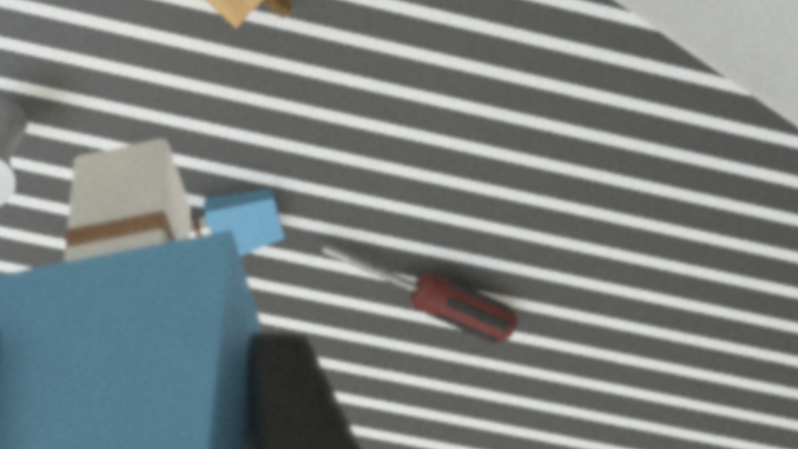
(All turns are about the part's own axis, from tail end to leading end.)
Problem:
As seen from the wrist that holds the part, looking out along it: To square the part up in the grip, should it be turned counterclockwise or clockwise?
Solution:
clockwise

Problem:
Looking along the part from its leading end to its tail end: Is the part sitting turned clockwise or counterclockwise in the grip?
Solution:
clockwise
